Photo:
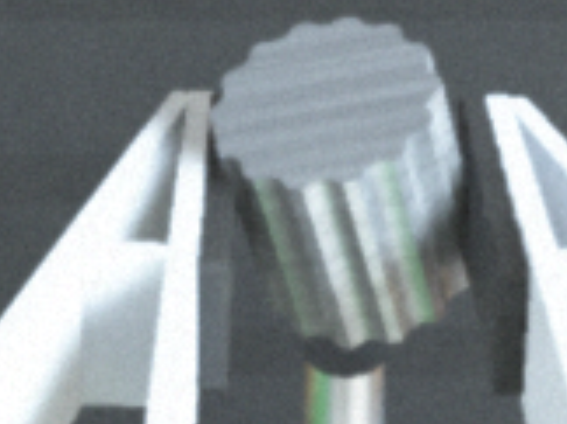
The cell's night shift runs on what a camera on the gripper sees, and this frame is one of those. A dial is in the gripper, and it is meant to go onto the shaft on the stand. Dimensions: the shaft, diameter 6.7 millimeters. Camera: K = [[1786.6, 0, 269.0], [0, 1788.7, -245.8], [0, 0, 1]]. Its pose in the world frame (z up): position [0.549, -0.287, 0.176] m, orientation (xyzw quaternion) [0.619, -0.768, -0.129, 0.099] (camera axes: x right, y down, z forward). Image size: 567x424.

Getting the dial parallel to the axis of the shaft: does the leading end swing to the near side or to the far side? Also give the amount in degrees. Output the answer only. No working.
Near side, 15 degrees
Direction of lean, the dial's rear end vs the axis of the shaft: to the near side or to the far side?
Near side
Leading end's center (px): (369, 256)
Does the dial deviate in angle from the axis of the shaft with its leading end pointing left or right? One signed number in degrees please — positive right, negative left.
13
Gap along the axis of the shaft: 8.9 mm
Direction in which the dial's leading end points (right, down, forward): [0.22, 0.82, 0.53]
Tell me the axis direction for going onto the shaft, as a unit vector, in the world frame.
[-0.97, 0.23, 0.00]
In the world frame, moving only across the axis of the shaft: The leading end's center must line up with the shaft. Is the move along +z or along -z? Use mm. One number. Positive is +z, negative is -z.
0.2
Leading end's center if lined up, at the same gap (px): (347, 257)
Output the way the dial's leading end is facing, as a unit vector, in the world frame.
[-0.97, -0.02, -0.25]
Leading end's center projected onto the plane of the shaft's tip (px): (366, 350)
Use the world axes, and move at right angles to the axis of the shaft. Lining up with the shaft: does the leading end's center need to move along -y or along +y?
+y
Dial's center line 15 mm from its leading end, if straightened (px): (376, 89)
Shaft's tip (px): (344, 351)
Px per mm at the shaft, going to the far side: 7.8
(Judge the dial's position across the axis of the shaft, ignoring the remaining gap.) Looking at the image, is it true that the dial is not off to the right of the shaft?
No
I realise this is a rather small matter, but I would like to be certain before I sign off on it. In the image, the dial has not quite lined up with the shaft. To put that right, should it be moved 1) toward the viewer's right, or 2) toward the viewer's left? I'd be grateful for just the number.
2
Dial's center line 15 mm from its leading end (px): (331, 123)
